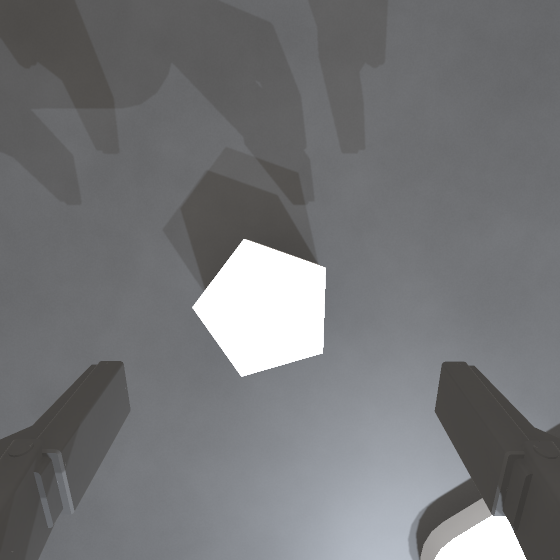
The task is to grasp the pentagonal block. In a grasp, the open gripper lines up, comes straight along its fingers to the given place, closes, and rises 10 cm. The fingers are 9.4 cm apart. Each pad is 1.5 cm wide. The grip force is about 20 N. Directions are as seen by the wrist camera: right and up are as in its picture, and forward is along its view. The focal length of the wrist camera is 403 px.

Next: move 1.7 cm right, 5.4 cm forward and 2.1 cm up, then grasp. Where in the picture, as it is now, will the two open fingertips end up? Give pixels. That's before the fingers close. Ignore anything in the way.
(212, 306) and (427, 306)

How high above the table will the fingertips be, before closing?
1.9 cm

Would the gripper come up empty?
Yes

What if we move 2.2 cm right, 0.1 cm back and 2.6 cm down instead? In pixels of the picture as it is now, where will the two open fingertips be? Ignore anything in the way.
(199, 472) and (511, 473)

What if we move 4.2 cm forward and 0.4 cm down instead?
(166, 367) and (397, 368)
